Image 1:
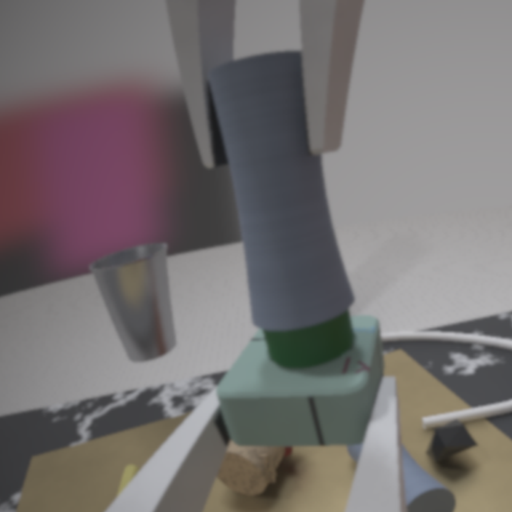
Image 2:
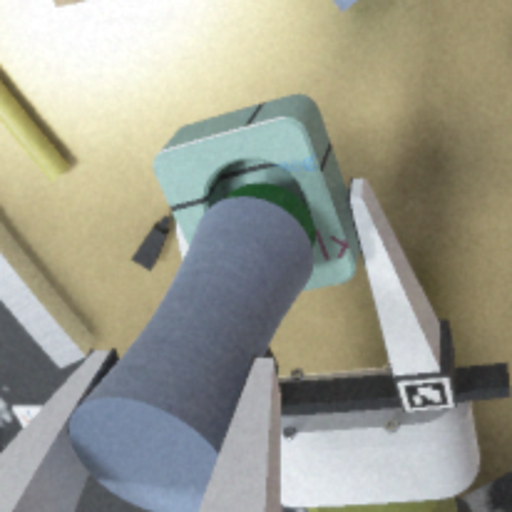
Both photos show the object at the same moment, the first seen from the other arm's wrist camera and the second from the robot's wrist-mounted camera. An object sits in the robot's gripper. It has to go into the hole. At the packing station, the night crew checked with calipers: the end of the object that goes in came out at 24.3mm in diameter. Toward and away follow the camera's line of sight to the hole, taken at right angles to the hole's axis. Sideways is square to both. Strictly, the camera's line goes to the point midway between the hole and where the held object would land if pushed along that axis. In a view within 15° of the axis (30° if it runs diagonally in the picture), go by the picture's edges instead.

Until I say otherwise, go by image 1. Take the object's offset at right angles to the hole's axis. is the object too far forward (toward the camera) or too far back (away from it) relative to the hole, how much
too far forward, 5.1 mm

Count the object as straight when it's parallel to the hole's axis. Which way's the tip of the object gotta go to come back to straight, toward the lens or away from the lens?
Away

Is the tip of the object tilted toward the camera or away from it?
toward

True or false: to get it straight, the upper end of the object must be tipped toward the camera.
True

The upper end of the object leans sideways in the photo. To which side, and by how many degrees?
Left, 3°
